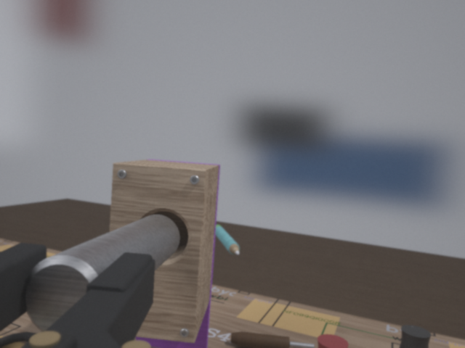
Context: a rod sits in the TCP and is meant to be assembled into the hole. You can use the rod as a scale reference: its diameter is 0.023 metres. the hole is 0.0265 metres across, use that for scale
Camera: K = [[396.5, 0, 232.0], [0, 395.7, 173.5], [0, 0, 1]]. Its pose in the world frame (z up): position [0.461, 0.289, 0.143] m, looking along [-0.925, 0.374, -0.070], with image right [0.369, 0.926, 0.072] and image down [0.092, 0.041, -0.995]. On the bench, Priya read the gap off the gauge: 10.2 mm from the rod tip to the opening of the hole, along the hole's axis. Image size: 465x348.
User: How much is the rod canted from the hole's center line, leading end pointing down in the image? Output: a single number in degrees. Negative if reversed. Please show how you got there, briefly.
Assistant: Leading end at [158, 236]
50 mm back along its center line: [121, 260]
If it were straight, that would be at [122, 266]
The difference has a component of 5.8 px up in the image
At about 2.62 px/mm, that's 5.8 / 2.62 = 2.2 mm
Its back end leans asin(2.2 / 50) = 3° that way, so its leading end points down in the image
Final answer: +3
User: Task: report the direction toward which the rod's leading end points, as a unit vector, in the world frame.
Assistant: [-0.89, 0.46, -0.04]
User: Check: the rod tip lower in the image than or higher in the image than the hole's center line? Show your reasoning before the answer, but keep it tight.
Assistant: Leading end at [158, 236], hole at [162, 236]
Gap along the axis ≈ 10.2 mm
Pushed straight in, it lands at [163, 232]
Its miss has a component of 4.1 px up in the image
Scale that way ≈ 1.87 px/mm
Offset = 4.1 / 1.87 = 2.2 mm
Final answer: higher
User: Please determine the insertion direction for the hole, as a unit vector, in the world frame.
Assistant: [-0.90, 0.44, 0.00]
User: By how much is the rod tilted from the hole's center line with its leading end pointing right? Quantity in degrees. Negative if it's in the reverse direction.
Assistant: +1
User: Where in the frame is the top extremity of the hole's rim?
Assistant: [162, 211]
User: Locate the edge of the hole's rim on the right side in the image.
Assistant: [187, 237]
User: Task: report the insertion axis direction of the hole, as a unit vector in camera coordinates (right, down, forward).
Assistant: [0.08, -0.06, 0.99]
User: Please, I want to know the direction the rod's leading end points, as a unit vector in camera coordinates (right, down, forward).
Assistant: [0.09, -0.02, 1.00]
